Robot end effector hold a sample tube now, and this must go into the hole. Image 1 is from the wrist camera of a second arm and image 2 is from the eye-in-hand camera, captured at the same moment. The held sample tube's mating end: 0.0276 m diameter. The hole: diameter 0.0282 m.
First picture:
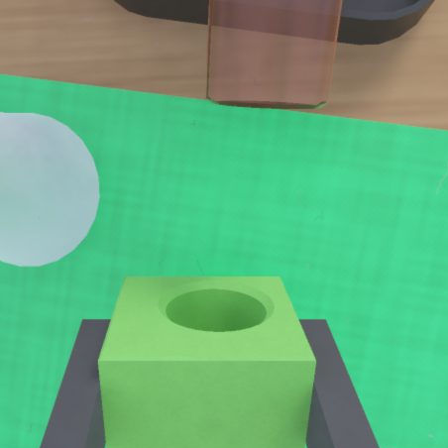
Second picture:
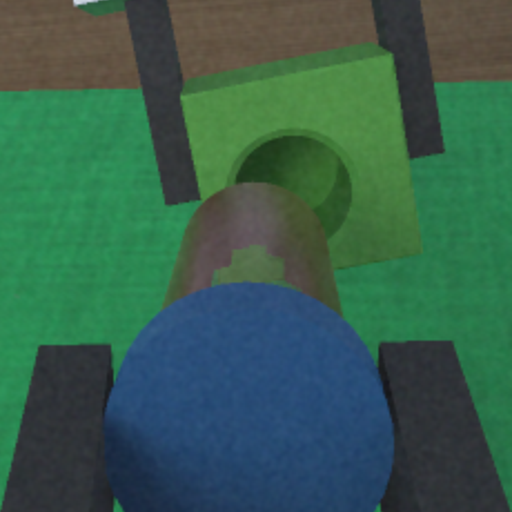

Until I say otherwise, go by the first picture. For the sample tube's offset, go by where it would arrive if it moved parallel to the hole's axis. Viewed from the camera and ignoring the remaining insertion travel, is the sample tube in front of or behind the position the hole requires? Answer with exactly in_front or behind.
in_front

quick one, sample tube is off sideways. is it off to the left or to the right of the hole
to the right

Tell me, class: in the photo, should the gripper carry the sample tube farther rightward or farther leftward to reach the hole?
It should carry it farther leftward.

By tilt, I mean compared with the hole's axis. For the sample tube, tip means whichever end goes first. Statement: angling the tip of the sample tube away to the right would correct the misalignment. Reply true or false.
true

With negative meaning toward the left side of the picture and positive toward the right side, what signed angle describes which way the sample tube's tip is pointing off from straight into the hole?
-2°
